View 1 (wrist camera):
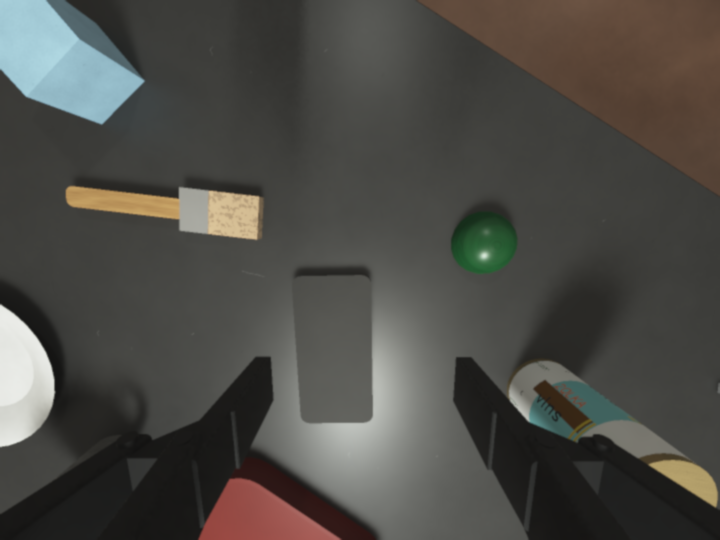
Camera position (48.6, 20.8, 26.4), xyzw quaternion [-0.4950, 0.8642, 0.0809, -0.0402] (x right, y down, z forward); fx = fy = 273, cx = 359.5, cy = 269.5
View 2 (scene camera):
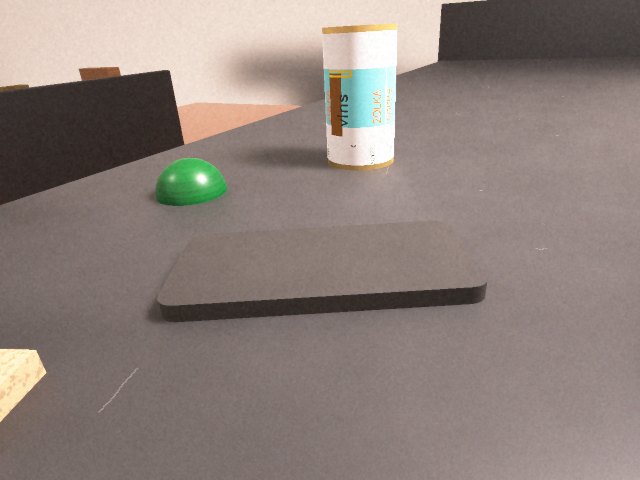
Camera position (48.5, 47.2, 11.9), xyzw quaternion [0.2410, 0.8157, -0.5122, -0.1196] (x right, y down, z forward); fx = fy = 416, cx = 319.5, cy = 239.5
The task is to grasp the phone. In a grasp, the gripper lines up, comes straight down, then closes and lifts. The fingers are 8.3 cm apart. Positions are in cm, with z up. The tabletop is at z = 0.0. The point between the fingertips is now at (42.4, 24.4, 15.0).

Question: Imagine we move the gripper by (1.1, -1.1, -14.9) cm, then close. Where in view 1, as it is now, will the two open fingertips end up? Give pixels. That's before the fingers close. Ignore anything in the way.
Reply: (325, 278) and (409, 278)

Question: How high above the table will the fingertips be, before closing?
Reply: 0.1 cm

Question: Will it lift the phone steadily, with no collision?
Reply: No.
